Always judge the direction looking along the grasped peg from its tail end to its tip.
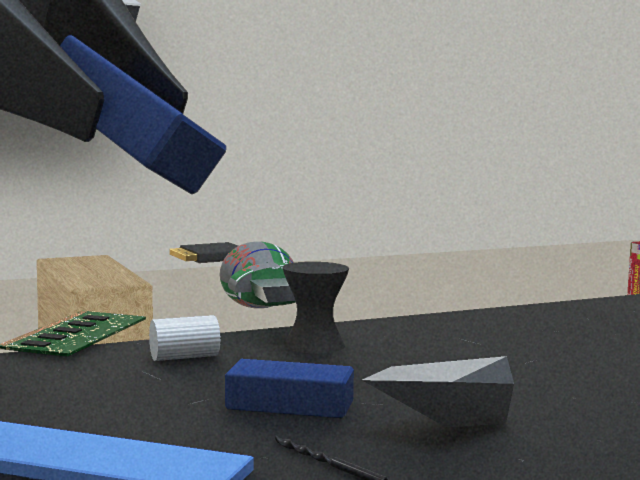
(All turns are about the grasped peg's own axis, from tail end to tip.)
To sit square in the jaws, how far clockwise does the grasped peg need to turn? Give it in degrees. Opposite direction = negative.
26
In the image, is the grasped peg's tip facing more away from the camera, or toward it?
Toward
